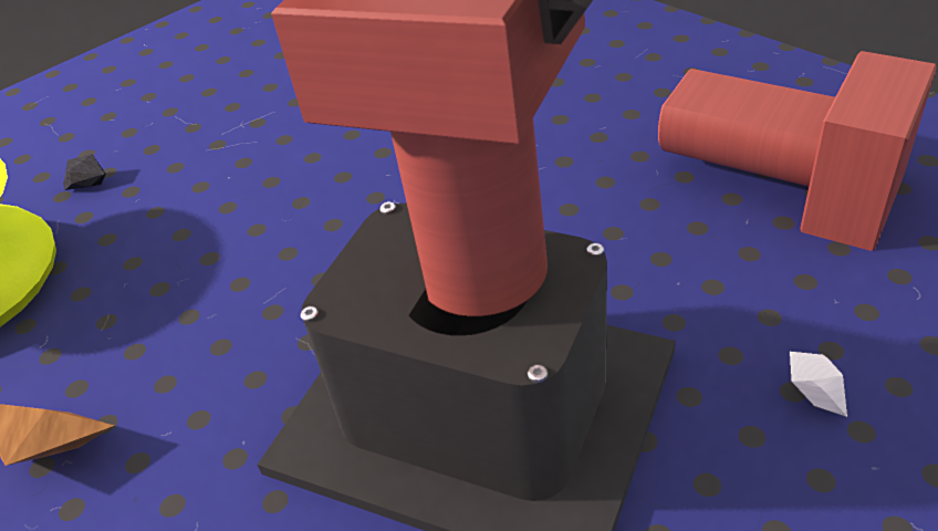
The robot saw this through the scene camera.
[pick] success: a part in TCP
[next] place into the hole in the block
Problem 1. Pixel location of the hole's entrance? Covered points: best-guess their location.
(465, 287)

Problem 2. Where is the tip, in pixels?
(483, 272)

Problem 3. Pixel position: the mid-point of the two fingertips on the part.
(442, 18)

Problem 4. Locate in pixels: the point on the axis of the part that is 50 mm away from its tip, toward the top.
(461, 138)

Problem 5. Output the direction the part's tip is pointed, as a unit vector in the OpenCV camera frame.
[0.13, 0.74, 0.66]

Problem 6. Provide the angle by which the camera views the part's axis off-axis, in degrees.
48.6°

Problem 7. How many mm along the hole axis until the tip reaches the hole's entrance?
3.5 mm

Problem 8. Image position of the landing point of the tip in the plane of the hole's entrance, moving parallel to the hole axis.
(484, 281)

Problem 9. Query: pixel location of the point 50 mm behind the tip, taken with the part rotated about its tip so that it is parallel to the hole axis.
(466, 141)

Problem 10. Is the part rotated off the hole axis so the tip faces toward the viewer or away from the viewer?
toward

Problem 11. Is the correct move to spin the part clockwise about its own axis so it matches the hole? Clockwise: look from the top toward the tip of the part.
yes

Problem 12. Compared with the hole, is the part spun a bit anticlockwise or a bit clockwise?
anticlockwise

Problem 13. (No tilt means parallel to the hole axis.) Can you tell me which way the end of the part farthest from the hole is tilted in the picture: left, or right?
Left

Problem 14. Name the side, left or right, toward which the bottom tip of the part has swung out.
right

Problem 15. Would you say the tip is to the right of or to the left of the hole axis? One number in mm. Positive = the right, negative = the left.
6.1

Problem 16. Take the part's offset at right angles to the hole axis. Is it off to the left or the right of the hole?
right

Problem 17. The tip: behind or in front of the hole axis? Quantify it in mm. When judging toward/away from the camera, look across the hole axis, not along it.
behind, 1.5 mm

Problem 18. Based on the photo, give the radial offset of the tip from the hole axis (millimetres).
6.3 mm
